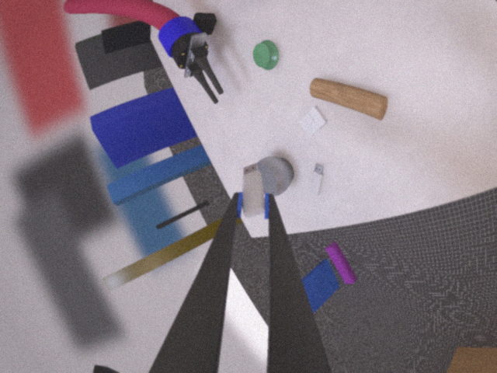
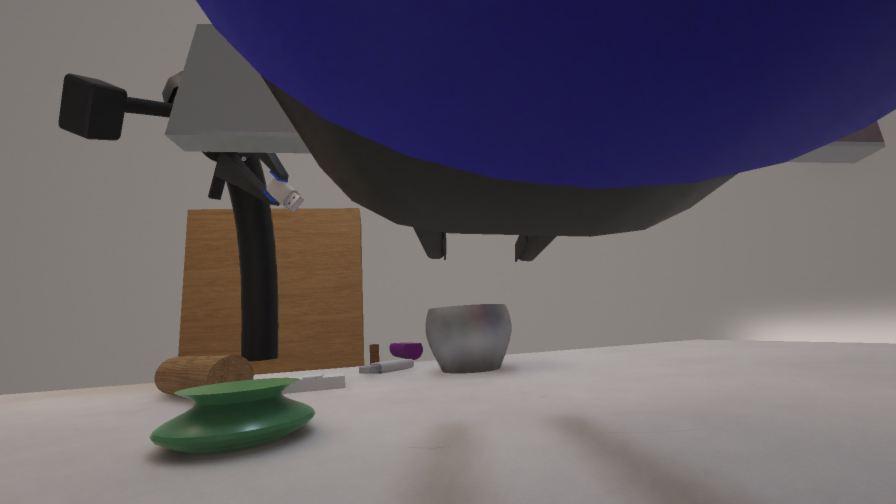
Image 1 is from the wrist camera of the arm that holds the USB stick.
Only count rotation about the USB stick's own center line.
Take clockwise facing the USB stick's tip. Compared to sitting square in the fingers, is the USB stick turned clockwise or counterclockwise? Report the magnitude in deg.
25 degrees clockwise
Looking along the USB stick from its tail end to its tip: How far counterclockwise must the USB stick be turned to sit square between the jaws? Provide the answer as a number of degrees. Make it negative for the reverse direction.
-25
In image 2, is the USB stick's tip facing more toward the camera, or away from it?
toward
